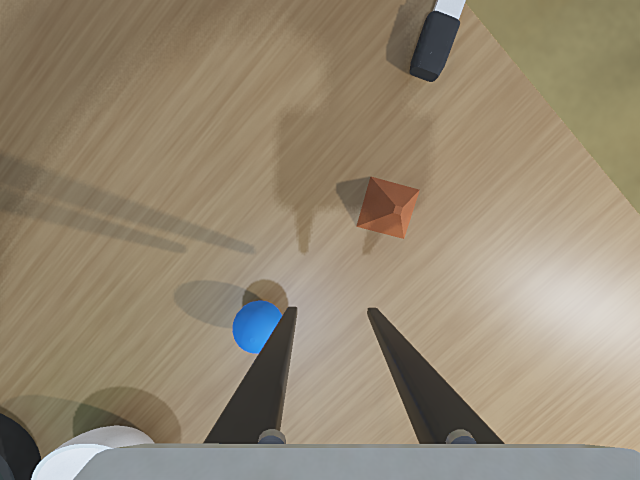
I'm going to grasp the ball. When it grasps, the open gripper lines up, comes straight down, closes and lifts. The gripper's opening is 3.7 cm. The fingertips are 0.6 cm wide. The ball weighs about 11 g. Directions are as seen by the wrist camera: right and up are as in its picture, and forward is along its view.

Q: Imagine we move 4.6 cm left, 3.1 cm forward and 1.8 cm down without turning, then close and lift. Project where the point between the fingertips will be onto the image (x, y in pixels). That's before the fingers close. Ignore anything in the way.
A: (258, 325)

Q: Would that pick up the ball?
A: Yes
